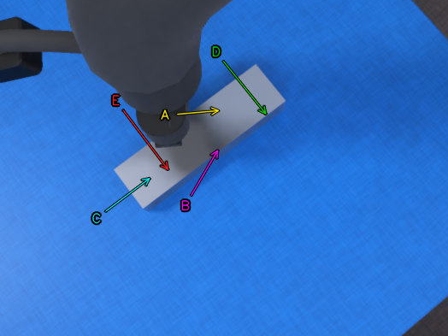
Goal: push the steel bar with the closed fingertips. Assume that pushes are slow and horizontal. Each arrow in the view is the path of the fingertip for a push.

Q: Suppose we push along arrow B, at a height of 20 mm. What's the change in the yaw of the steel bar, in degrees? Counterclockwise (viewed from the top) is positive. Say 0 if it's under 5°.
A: 0
